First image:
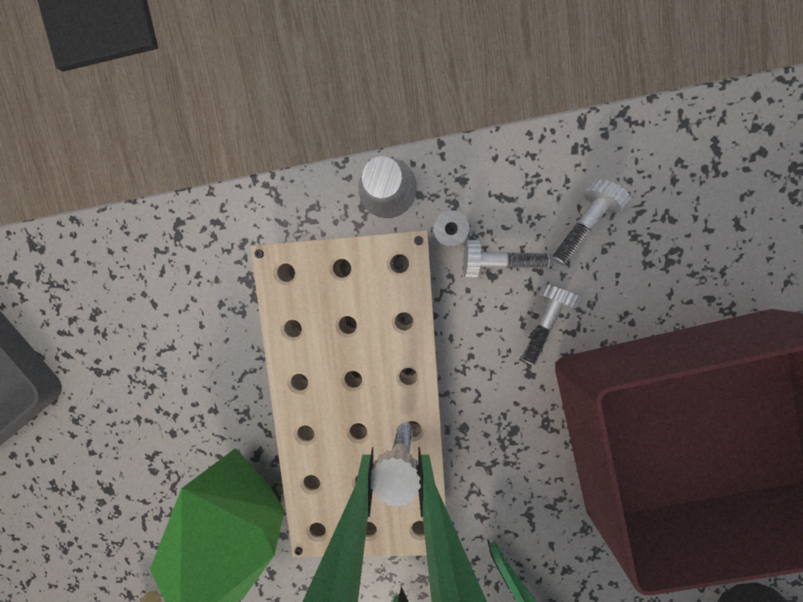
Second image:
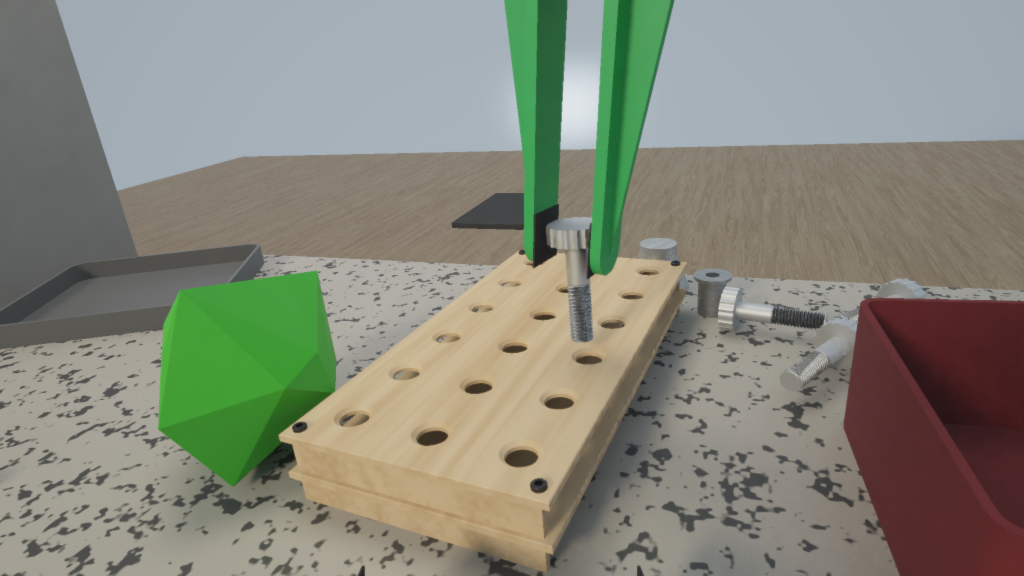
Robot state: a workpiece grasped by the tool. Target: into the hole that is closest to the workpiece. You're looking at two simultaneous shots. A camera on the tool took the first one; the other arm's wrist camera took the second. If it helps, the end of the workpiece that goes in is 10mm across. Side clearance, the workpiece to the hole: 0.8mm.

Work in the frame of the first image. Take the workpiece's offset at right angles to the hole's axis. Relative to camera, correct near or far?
Far
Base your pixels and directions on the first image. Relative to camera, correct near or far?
Far
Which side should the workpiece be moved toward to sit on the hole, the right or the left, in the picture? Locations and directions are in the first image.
right
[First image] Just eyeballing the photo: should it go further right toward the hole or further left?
It should go further right.
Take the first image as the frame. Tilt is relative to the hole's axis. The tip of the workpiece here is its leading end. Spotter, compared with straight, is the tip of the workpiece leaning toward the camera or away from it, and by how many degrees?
Away from the camera, 2°
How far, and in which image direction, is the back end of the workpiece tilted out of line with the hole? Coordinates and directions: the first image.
2° to the left
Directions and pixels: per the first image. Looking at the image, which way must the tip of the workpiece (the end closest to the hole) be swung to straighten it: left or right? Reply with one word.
left
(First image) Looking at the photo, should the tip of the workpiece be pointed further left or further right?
It should be pointed further left.
